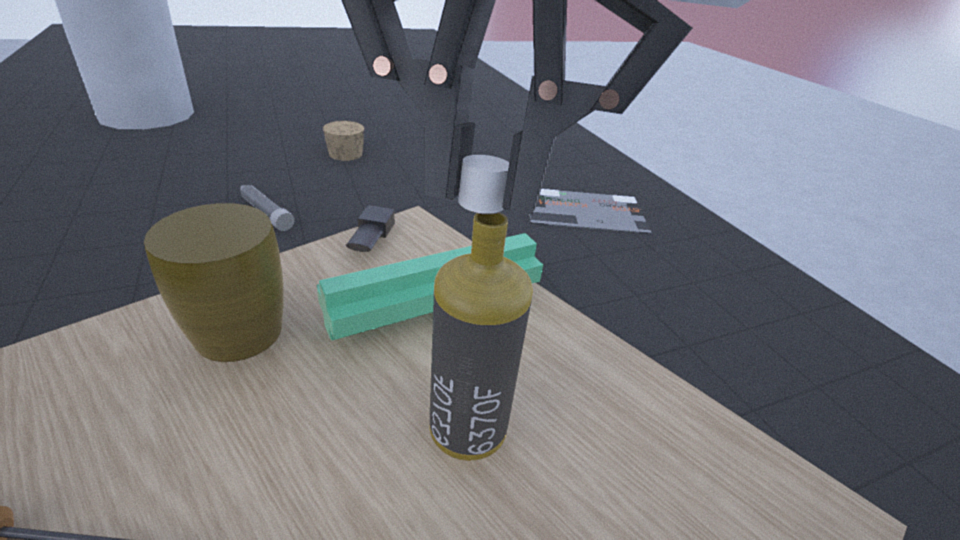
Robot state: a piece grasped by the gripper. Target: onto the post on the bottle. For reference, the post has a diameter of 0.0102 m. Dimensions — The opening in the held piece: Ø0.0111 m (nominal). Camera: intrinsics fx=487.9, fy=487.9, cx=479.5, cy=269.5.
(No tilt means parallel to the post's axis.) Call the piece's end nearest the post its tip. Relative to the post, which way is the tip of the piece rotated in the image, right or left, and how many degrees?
Left, 2.2 degrees

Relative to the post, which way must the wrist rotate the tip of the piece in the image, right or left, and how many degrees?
Right, 2.2 degrees

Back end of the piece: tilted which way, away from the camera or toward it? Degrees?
Away from the camera, 5.1°

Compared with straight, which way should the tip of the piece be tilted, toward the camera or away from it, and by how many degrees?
Away from the camera, 5.1°

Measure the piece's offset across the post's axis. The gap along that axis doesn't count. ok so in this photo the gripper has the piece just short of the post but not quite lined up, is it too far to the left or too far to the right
too far to the left

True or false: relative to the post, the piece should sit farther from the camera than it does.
False

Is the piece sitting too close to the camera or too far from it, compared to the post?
Too far

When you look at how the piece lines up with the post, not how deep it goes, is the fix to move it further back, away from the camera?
No
